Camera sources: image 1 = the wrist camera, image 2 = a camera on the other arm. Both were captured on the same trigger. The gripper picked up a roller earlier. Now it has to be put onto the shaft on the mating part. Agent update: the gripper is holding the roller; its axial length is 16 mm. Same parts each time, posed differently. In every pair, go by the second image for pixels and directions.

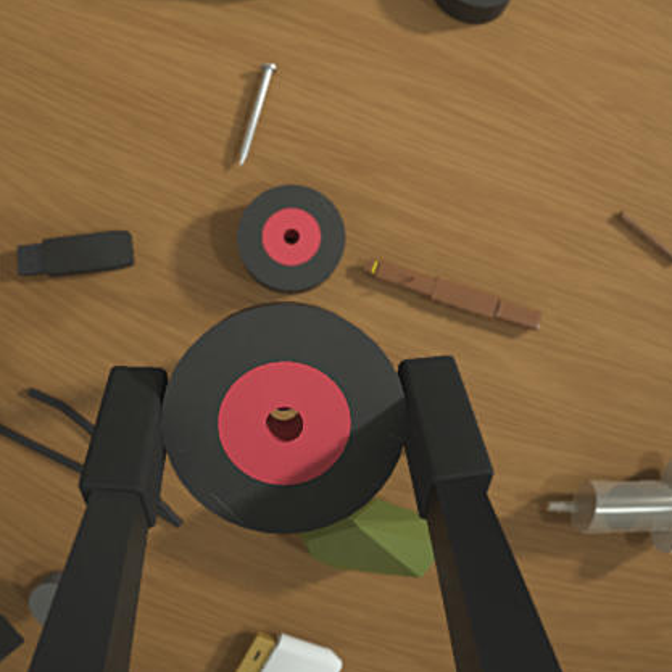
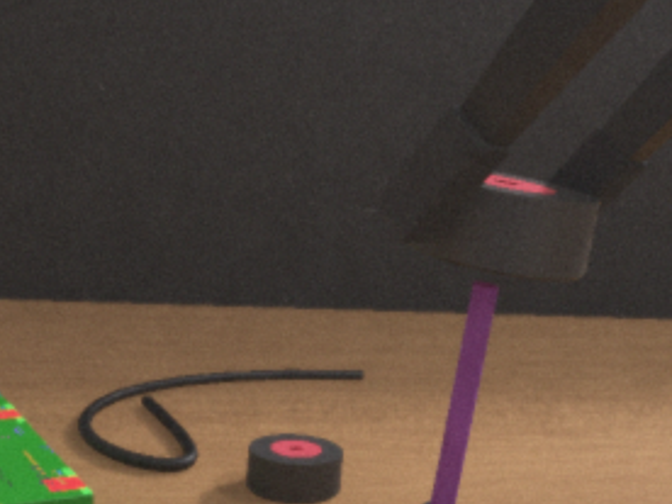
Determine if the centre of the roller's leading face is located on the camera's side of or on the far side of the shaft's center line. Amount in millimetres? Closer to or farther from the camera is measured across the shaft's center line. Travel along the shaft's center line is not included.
0.0 mm

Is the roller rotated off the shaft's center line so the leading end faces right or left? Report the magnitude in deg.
0 deg

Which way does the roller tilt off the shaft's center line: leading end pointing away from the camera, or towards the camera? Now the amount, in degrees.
0 deg

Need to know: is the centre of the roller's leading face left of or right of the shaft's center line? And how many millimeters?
0.0 mm

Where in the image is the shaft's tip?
[486, 284]

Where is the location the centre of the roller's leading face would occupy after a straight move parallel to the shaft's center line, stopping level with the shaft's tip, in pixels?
[486, 284]

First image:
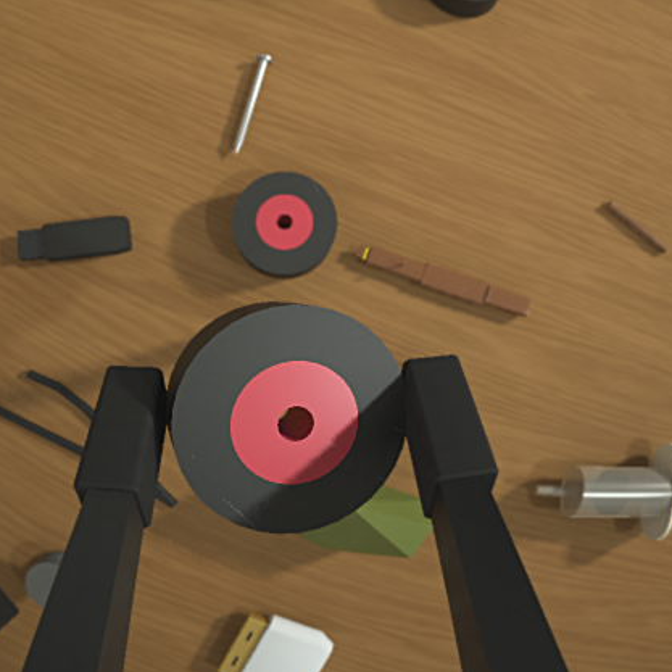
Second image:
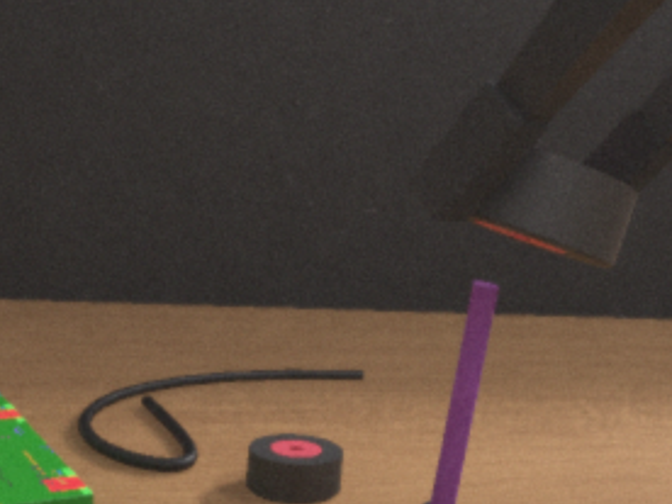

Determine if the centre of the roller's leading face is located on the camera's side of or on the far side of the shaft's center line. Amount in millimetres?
Camera's side, 3.2 mm

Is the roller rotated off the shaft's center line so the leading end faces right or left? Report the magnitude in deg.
Left, 8 deg

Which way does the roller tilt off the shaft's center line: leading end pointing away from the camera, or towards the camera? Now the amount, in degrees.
Towards, 11 deg

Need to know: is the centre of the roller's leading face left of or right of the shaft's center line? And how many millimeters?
Right, 5.0 mm

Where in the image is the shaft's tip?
[486, 284]

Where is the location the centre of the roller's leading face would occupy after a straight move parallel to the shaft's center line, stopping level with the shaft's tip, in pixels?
[508, 293]

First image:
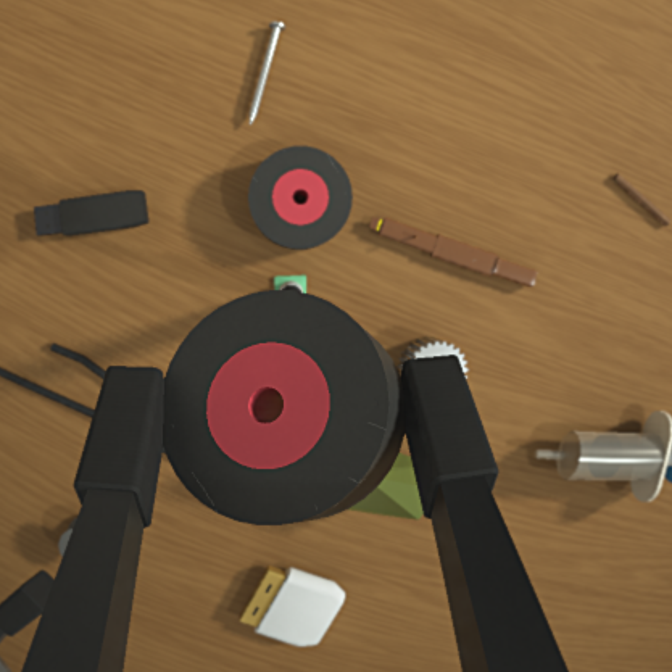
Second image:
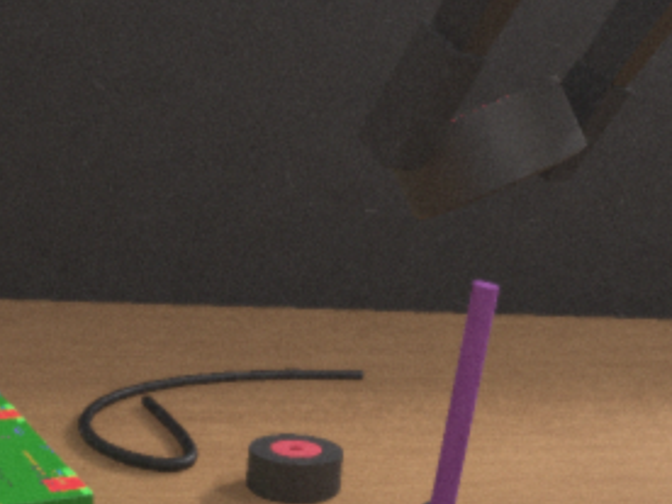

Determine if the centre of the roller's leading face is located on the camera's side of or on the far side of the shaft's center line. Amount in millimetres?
Camera's side, 0.6 mm

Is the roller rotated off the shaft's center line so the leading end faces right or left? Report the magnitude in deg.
Right, 35 deg

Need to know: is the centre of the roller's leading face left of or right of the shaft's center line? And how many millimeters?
Left, 1.3 mm

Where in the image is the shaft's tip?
[486, 284]

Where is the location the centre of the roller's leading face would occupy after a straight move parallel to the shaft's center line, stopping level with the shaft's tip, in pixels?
[480, 284]

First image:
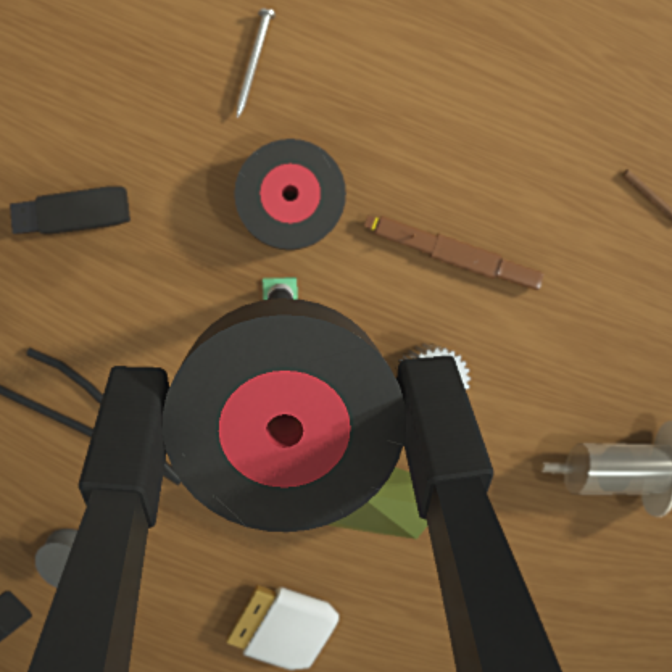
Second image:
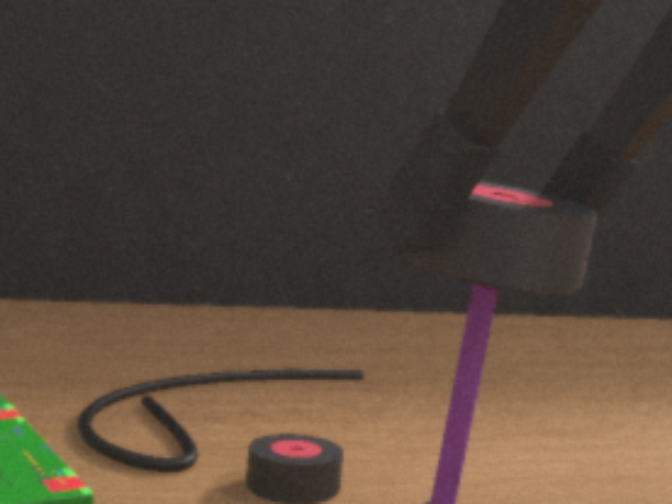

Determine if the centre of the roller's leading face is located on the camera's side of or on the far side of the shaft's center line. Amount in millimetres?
0.0 mm

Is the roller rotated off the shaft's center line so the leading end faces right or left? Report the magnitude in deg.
0 deg

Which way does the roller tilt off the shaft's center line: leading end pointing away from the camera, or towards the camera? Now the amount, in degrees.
0 deg

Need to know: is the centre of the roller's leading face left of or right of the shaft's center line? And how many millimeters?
0.0 mm

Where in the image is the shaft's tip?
[486, 284]

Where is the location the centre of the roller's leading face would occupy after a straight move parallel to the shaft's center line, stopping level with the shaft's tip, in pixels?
[486, 284]

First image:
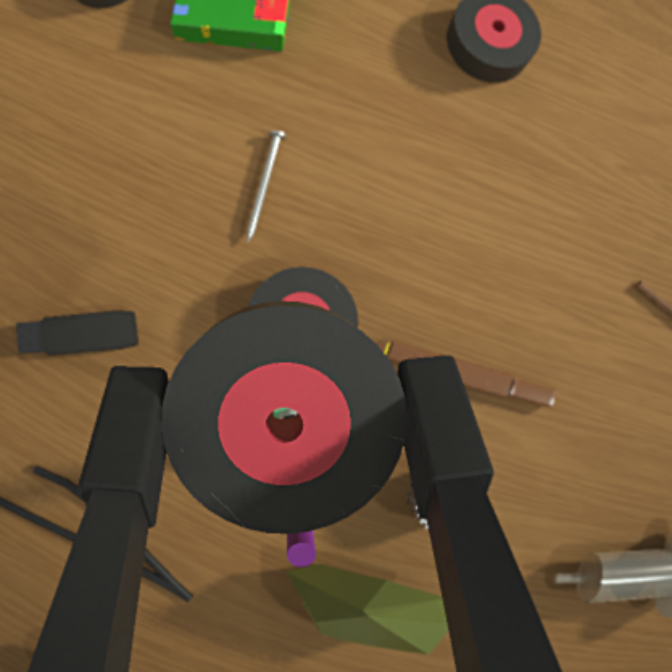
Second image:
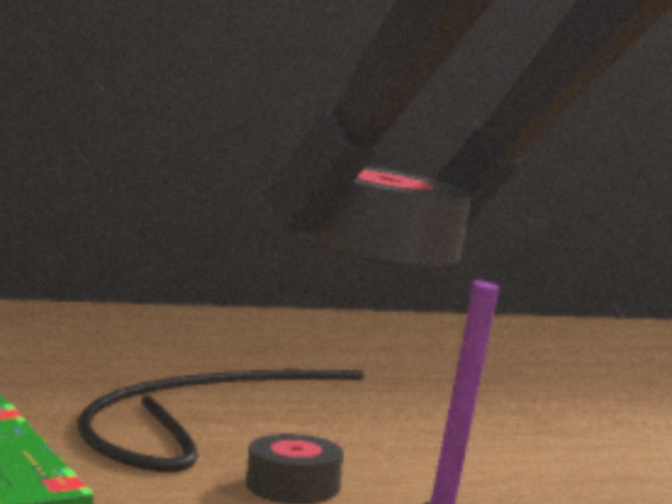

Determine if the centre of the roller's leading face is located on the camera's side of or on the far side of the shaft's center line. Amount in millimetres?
Far side, 19.1 mm

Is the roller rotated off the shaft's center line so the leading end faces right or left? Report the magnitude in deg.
0 deg

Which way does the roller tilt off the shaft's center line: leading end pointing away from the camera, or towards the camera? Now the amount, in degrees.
0 deg

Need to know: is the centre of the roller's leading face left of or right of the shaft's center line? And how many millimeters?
Left, 25.7 mm

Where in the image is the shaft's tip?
[486, 284]

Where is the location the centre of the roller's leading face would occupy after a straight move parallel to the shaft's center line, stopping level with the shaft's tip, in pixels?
[377, 246]
